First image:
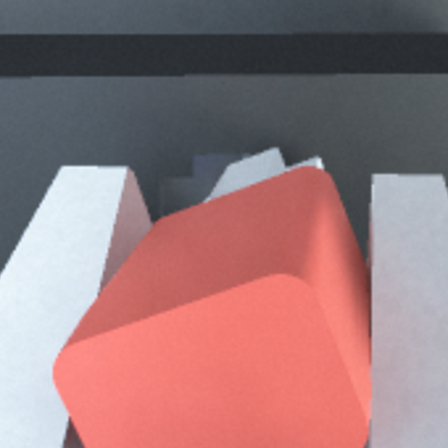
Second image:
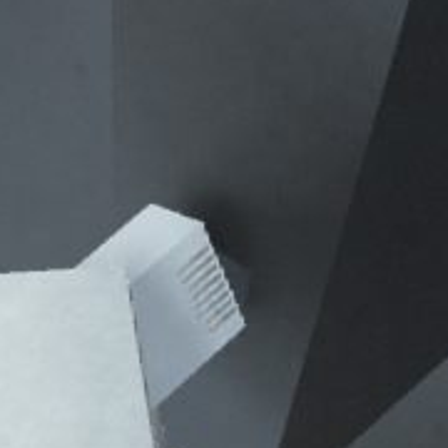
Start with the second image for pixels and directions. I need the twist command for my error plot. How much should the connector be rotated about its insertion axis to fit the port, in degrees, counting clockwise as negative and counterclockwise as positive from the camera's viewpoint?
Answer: -22°
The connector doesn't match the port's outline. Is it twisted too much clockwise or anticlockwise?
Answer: anticlockwise
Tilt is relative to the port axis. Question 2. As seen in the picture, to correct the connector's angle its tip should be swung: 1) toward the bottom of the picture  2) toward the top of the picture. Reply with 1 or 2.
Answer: 1
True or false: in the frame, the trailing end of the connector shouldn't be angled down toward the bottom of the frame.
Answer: True
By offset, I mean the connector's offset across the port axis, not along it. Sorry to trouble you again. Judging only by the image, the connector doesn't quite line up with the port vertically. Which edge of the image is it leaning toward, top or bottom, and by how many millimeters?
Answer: Top, 3.1 mm
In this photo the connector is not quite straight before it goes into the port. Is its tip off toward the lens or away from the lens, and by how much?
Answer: Toward the lens, 10°
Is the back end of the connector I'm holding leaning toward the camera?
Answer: No.
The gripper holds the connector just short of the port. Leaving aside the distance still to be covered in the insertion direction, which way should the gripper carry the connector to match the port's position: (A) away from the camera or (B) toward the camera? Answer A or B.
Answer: A
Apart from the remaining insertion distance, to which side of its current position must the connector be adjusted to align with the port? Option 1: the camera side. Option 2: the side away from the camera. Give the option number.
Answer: 2
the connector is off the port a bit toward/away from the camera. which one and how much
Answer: toward, 3.9 mm
